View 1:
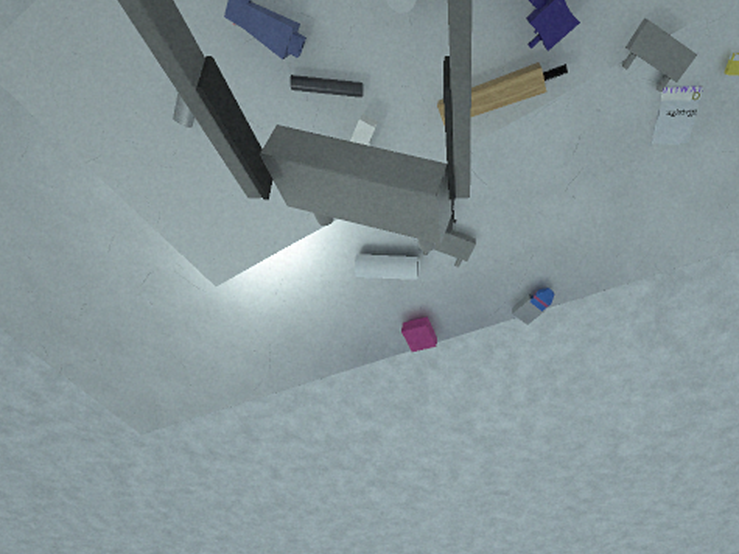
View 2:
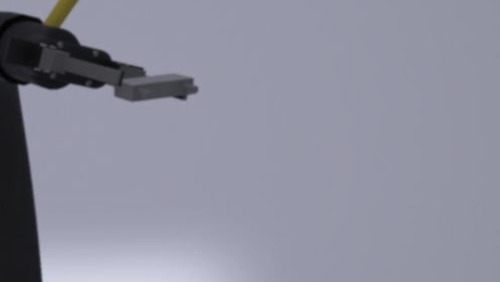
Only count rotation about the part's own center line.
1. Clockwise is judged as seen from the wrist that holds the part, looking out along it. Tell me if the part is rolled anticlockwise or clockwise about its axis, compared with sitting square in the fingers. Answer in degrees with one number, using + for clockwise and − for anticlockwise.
16.1

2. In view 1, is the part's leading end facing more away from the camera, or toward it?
away
